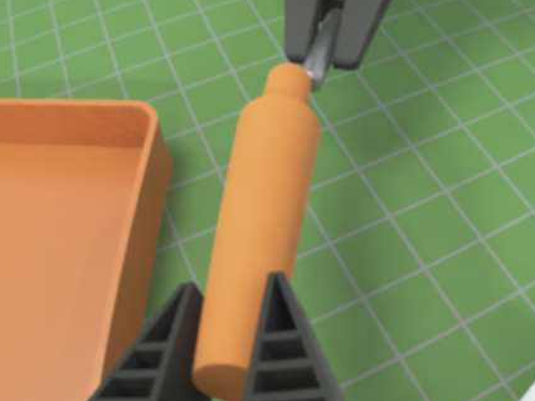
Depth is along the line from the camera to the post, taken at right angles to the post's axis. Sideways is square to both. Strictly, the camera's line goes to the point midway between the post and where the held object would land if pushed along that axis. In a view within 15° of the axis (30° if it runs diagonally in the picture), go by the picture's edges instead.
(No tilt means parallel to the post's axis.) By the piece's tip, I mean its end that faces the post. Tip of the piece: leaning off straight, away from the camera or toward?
Away
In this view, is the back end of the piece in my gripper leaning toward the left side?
No
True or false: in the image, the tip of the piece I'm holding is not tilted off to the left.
False
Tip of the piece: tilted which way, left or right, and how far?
7° to the left
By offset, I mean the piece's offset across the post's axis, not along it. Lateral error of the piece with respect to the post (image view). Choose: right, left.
Left
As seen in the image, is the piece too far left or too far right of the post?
Too far left
